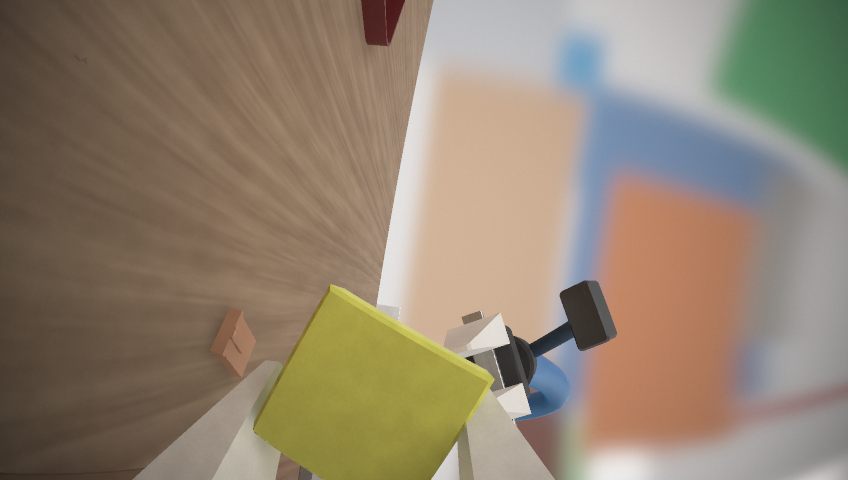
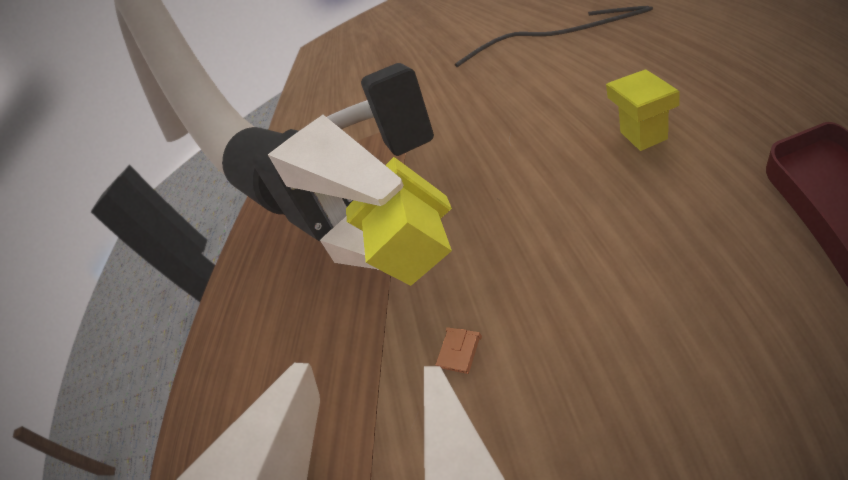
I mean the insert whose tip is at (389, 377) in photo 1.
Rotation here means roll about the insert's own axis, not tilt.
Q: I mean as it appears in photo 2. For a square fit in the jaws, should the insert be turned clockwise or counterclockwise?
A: clockwise
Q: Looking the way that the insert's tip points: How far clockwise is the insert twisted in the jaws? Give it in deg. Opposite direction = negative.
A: +30.5
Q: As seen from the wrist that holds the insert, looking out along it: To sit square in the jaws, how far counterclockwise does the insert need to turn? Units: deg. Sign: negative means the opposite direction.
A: +30.5
